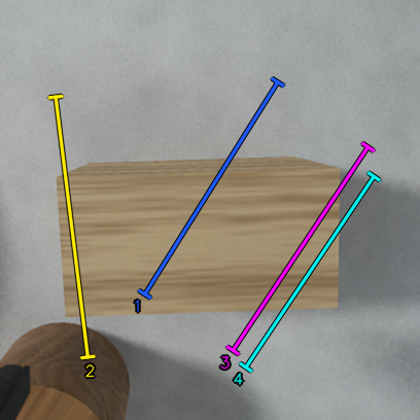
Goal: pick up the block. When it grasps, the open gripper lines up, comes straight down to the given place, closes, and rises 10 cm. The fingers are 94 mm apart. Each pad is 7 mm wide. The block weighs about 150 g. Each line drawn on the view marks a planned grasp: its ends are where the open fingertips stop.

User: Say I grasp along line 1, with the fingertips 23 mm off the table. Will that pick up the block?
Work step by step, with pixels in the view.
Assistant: Open fingertips: (144, 294) and (277, 82)
Way in: clear.
The fingers overlap it by 45 mm from their tips.
Width at the pads: 48 mm
Once gripped, the pads press on it about 10° from head-on.
Weight: about 150 g
Center of mass: (195, 225), 1 mm horizontally from the middle of where it's gripped
The pads can hold that.
Answer: Yes.
